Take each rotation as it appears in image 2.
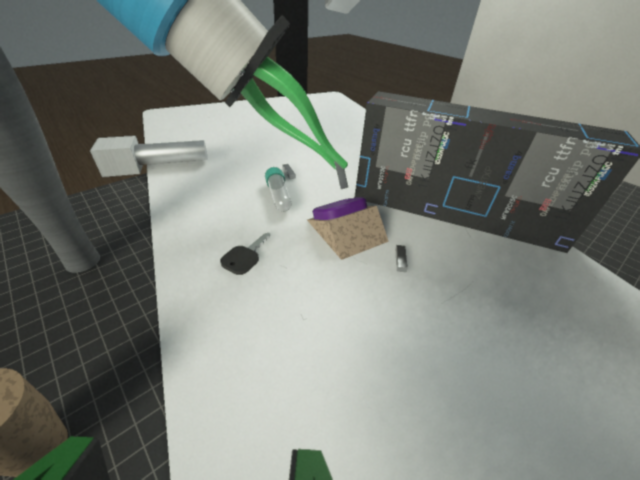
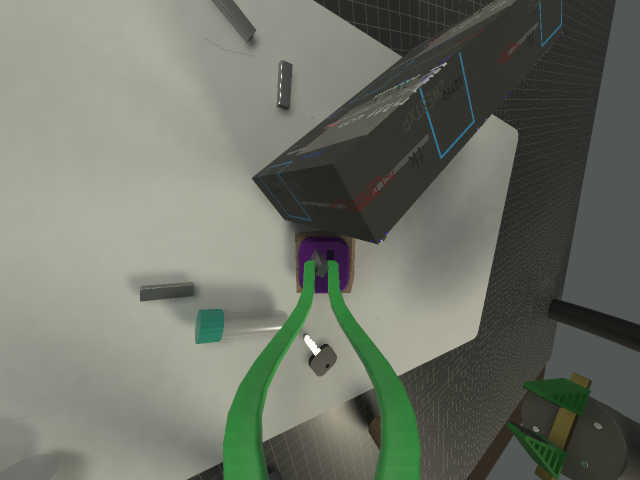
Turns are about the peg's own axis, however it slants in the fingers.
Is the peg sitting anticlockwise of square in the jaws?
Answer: No
